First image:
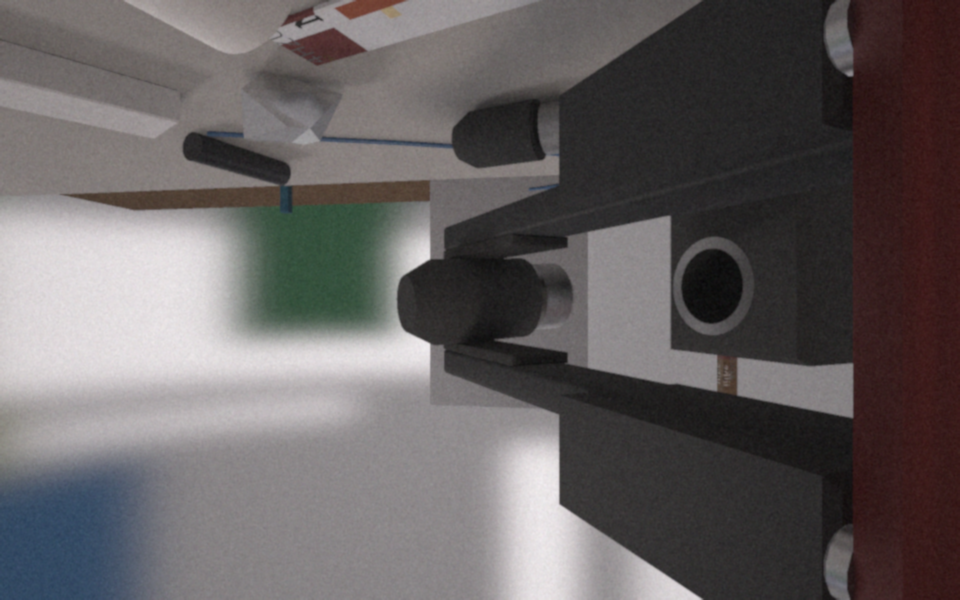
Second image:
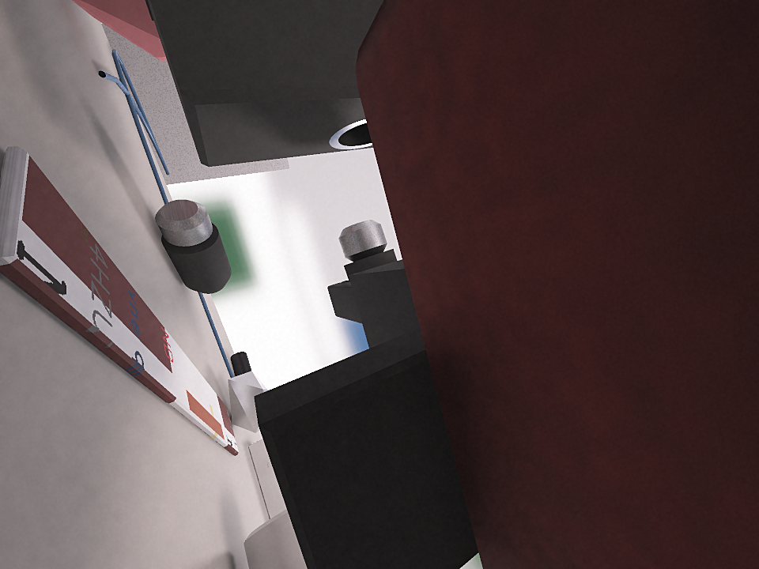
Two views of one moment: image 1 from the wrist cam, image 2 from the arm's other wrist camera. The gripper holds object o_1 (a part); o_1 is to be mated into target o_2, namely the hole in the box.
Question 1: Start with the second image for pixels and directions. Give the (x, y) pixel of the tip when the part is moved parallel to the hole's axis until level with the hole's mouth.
(342, 166)

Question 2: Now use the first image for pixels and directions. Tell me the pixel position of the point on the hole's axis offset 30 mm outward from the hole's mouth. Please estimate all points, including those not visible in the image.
(612, 284)

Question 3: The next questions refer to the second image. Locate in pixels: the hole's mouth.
(368, 133)

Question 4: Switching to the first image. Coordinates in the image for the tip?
(560, 295)

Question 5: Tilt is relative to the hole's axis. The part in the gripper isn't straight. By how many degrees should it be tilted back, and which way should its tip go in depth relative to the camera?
5°, tip toward the camera

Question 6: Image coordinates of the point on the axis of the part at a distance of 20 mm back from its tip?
(501, 298)

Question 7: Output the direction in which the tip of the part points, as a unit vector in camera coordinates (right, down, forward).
[0.89, -0.05, 0.46]

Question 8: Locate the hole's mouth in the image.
(710, 286)

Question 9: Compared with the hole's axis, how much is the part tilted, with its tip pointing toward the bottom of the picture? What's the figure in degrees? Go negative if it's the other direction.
-3

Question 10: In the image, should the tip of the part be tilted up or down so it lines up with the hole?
down

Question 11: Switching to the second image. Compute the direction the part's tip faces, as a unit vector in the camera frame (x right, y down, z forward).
[-0.32, -0.94, -0.10]

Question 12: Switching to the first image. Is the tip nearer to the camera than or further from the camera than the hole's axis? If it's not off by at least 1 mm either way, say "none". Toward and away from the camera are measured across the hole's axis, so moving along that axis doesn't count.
Further

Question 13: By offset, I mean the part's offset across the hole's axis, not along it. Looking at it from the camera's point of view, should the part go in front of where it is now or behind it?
front

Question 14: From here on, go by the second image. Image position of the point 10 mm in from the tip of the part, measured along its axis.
(365, 248)

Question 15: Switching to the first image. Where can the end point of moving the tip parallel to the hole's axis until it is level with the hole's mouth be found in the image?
(626, 295)

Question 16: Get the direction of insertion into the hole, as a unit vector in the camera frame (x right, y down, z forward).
[0.92, 0.00, 0.39]

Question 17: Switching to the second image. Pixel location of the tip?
(357, 225)
